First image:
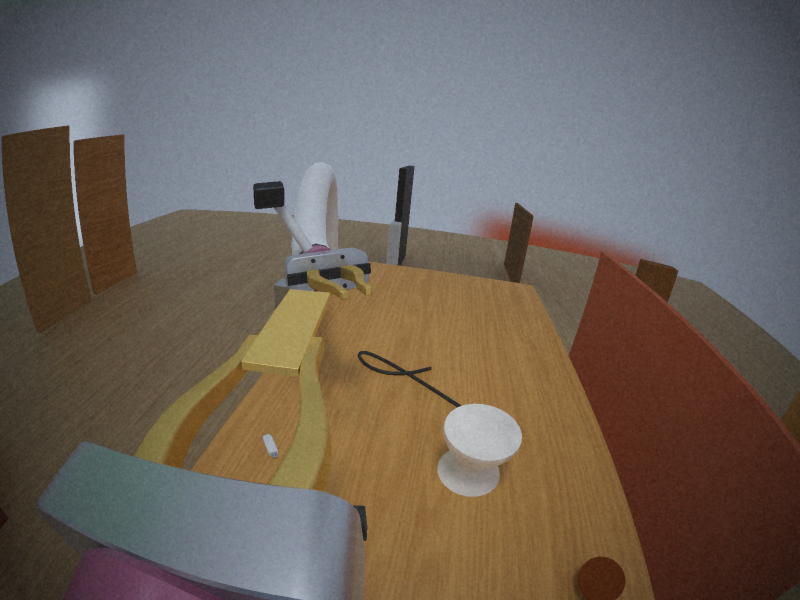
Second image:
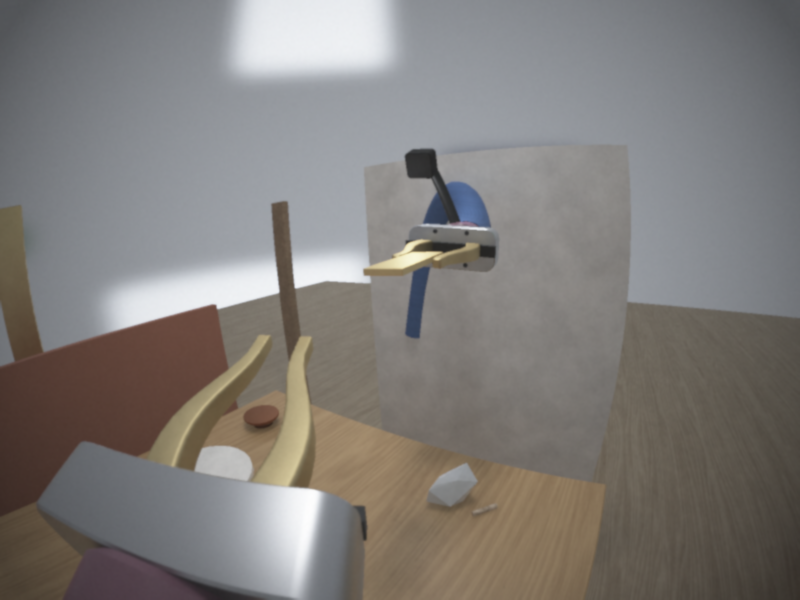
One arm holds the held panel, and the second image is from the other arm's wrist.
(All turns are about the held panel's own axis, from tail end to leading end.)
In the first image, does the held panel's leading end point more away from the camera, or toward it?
away

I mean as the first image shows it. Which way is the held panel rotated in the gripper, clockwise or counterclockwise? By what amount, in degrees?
clockwise, 5 deg
